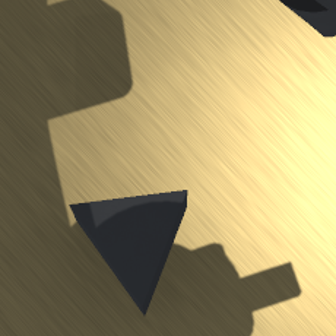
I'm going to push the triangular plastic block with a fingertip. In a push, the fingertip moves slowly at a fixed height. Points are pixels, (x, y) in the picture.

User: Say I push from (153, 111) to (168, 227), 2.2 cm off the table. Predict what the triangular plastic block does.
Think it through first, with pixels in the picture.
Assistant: In the picture, it goes mostly down.
The center of mass is at (134, 241).
The push's line passes right of the center of mass.
Pushing down, right of the center of mass, turns it clockwise.
Answer: It slides, and turns clockwise by about 30° (seen from above).
